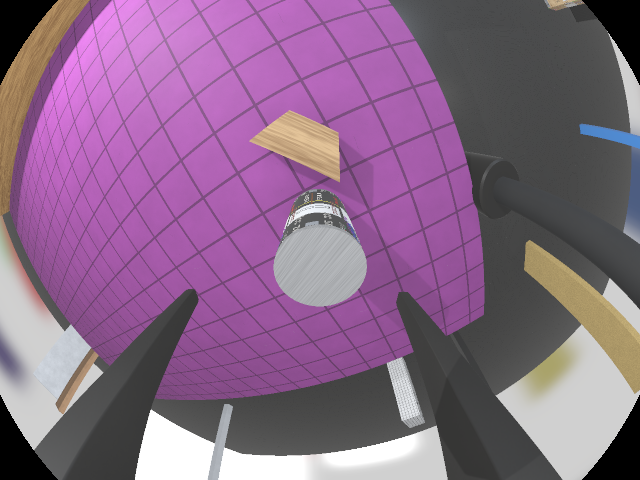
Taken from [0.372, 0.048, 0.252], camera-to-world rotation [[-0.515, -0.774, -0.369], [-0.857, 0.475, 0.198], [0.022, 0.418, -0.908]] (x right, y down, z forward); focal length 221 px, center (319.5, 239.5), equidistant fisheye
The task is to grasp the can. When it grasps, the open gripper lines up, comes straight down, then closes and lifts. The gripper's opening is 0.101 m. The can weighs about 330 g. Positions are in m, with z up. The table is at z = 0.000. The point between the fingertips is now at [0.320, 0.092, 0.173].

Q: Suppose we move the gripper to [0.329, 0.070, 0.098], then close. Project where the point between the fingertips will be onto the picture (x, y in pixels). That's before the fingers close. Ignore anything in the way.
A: [319, 211]

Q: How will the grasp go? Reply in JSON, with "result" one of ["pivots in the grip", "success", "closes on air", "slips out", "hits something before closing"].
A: {"result": "slips out"}

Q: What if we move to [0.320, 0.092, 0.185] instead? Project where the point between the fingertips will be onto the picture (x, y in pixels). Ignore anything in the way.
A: [290, 317]

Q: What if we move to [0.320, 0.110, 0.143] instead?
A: [273, 279]
